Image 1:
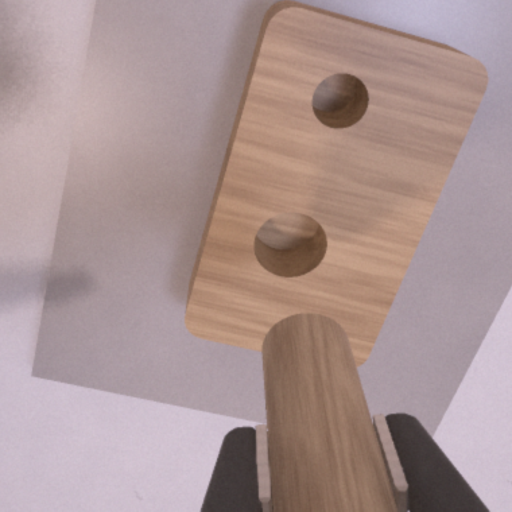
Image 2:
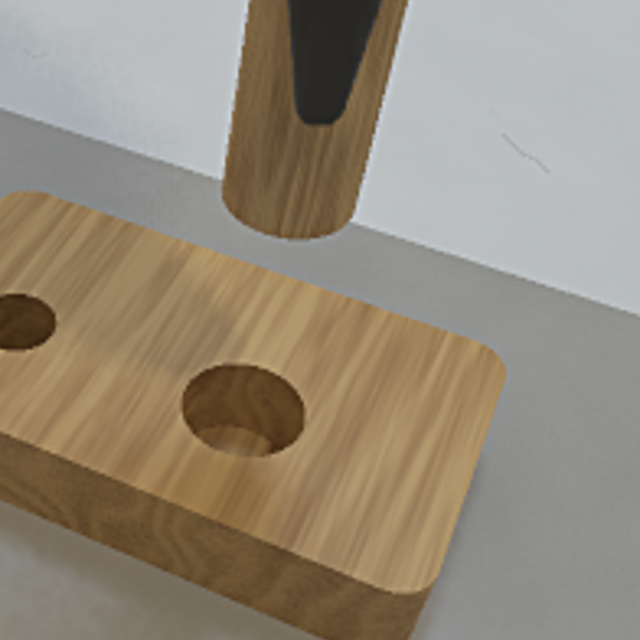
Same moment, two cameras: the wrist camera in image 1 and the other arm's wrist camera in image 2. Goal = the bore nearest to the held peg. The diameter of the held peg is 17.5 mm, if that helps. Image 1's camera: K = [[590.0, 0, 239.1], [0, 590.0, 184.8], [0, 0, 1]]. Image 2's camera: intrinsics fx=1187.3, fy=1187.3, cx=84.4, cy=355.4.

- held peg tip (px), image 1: [305, 349]
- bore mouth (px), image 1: [290, 245]
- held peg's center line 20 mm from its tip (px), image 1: [319, 426]
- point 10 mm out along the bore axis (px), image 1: [294, 264]
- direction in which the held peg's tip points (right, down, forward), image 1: [-0.01, -0.39, 0.92]
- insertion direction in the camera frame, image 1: [-0.01, -0.39, 0.92]
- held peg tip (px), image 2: [288, 196]
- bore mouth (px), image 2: [243, 408]
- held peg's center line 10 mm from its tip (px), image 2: [301, 132]
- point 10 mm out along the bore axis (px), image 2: [252, 364]
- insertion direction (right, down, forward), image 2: [-0.04, 0.69, 0.72]
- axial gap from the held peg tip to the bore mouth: 42.6 mm
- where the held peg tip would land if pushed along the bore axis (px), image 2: [244, 412]
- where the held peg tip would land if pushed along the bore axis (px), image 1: [287, 246]
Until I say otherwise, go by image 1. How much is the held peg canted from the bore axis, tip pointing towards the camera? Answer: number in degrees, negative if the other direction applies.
0
